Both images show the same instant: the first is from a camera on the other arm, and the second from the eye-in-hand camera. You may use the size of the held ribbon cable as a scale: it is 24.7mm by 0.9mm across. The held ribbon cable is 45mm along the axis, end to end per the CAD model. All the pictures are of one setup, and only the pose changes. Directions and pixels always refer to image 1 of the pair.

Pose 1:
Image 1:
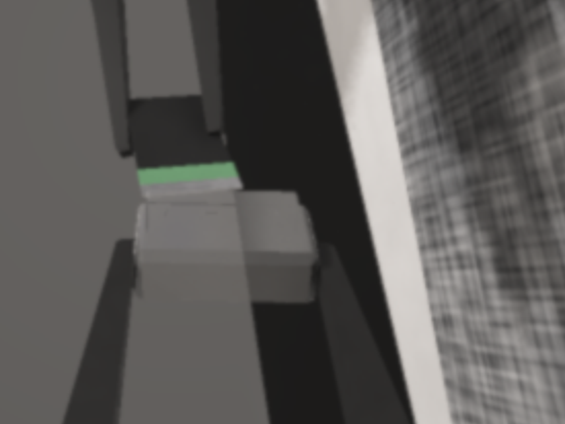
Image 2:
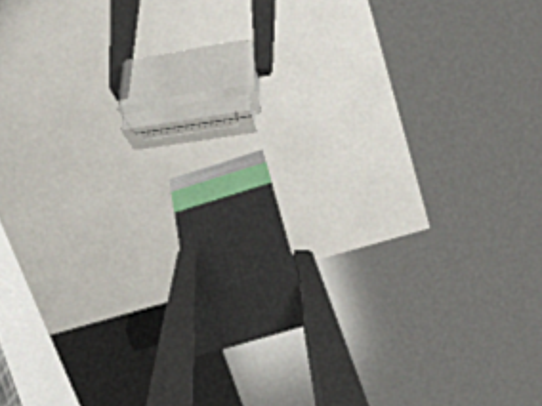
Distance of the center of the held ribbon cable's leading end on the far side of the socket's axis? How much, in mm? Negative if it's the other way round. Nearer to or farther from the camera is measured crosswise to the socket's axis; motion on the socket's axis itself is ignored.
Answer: 2.1

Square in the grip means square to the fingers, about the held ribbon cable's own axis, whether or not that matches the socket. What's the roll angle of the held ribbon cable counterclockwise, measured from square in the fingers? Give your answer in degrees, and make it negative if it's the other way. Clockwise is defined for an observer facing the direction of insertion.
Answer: 17

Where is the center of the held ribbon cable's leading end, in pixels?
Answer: (192, 192)

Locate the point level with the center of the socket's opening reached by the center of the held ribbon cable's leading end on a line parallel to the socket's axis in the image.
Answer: (192, 217)

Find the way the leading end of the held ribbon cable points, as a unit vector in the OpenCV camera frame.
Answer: [0.17, 0.49, -0.86]

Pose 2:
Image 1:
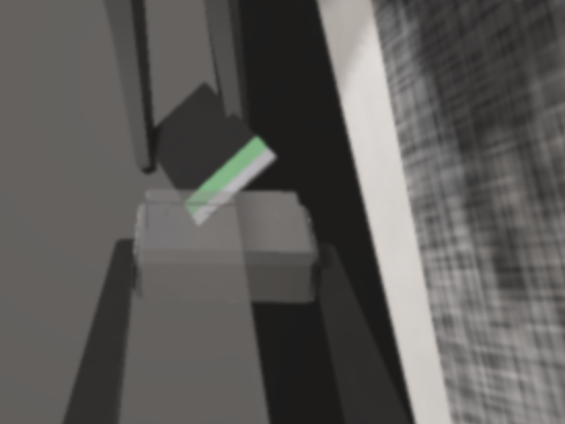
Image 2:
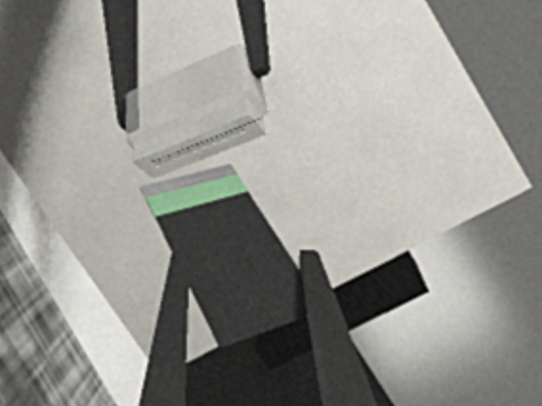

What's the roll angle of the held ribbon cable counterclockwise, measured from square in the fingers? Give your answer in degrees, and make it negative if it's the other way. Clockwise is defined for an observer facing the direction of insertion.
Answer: -7

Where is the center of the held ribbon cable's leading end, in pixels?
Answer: (237, 191)

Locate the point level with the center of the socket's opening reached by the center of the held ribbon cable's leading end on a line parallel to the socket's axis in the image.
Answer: (239, 208)

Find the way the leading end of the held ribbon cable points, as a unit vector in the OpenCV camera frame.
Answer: [0.34, 0.39, -0.86]
